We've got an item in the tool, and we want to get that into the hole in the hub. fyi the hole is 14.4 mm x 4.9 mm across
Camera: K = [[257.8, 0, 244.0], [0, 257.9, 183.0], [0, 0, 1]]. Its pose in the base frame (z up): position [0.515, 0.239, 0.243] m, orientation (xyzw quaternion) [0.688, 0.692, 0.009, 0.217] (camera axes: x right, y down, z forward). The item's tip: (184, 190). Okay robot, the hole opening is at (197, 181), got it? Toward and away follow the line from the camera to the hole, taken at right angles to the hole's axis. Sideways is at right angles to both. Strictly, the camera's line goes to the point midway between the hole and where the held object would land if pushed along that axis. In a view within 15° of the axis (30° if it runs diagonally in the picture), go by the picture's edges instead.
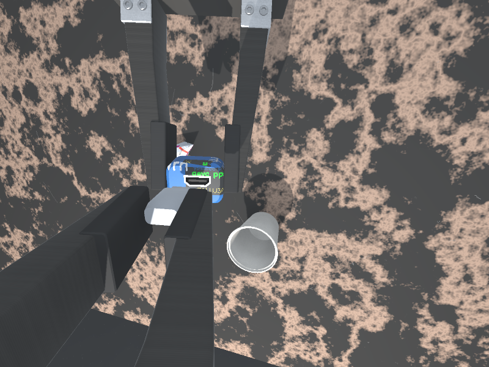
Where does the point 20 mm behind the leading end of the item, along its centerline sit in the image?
(172, 204)
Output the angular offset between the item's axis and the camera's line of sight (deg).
29
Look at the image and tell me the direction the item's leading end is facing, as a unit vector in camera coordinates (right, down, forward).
[0.11, -0.35, 0.93]
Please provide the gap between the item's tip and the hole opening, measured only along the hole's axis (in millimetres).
9.1
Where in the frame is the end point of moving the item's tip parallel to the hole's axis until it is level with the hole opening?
(188, 184)
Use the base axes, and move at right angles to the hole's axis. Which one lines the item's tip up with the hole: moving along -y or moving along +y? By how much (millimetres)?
5.9 mm +y
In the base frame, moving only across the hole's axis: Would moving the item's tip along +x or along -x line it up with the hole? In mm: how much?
2.1 mm -x
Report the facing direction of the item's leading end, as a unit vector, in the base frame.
[-0.03, -0.18, -0.98]
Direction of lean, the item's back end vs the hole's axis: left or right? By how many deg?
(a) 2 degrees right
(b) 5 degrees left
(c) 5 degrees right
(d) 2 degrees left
b
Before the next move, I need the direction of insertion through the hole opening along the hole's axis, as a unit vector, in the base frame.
[-0.04, -0.28, -0.96]
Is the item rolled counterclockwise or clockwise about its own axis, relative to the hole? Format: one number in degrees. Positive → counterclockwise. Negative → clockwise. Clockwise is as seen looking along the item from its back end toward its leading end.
1
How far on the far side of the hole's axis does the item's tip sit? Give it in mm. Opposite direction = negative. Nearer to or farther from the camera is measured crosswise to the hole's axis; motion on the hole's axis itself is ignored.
5.1
